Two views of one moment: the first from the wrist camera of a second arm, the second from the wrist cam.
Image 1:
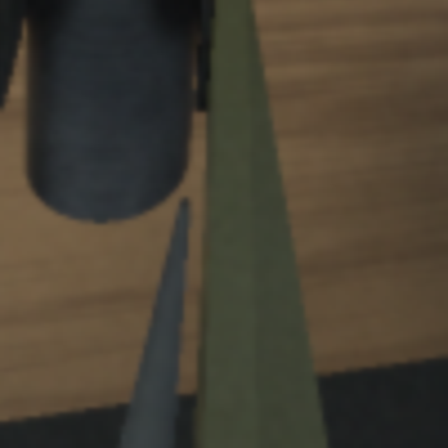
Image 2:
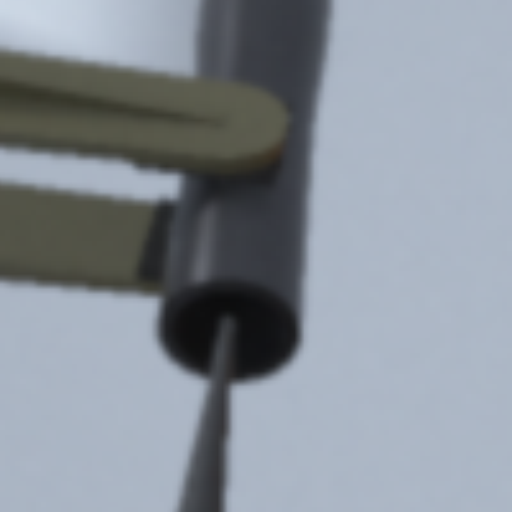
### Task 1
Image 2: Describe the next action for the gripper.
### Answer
Tilt the gripped dropper's rear end 4° closer to the camera, pivoting on its tip. Shift the gripped dropper 8.6 mm farther from the camera. Then guide it straight in.
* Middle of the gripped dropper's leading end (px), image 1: x=185, y=202
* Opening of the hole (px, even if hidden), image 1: x=108, y=153
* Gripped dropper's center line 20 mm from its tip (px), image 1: x=163, y=338
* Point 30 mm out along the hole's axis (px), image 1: x=99, y=354
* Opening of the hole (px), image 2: x=229, y=333
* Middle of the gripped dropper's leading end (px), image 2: x=229, y=322
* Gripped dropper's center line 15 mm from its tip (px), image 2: x=214, y=424
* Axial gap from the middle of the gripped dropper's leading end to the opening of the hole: 7.2 mm
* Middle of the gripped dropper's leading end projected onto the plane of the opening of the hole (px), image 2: x=233, y=280
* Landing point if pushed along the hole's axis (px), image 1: x=188, y=152
